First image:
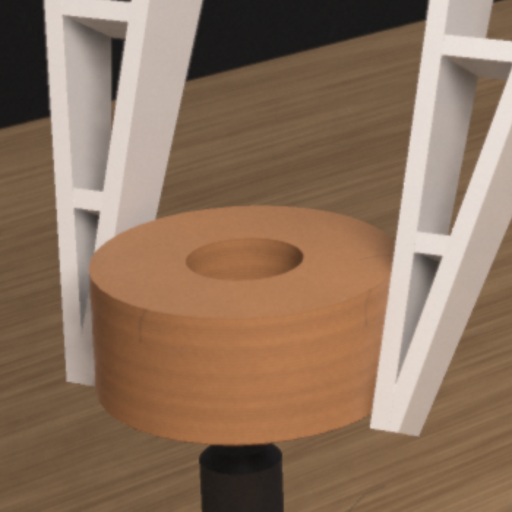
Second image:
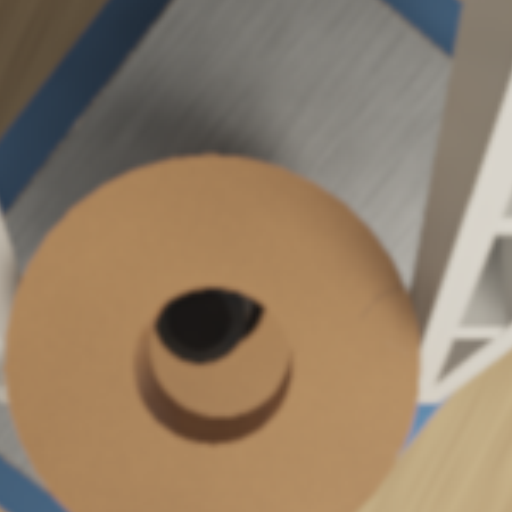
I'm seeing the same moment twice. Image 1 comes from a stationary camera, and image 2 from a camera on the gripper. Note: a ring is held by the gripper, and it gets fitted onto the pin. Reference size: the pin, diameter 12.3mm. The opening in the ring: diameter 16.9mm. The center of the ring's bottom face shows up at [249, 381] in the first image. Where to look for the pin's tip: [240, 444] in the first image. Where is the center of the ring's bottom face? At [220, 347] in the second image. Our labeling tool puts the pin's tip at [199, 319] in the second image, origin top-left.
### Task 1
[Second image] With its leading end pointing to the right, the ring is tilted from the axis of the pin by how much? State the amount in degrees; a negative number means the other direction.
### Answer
0.0
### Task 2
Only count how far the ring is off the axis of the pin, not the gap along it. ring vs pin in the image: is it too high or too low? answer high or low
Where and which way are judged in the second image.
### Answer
low
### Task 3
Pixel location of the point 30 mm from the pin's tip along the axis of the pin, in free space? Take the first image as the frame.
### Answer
[232, 256]
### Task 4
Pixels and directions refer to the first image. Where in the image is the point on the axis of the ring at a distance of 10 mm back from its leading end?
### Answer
[247, 317]
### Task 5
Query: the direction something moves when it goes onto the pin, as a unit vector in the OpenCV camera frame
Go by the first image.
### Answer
[0.00, 0.95, 0.31]
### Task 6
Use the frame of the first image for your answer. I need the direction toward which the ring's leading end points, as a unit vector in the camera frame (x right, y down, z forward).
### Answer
[0.00, 0.95, 0.31]
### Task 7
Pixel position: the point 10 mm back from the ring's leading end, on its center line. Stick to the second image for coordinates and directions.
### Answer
[216, 356]
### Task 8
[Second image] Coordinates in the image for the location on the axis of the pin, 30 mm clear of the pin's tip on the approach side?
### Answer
[183, 343]
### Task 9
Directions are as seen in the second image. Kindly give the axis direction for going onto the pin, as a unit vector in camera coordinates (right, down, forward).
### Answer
[0.00, -0.10, 0.99]
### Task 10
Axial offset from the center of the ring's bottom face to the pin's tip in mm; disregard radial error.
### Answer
11.7 mm
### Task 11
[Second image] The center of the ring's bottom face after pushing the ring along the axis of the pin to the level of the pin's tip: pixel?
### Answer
[224, 337]
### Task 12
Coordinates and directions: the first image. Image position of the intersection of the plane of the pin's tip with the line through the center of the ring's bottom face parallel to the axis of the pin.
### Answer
[252, 453]
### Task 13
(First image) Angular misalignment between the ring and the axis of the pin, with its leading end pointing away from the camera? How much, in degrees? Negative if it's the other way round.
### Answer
0.0
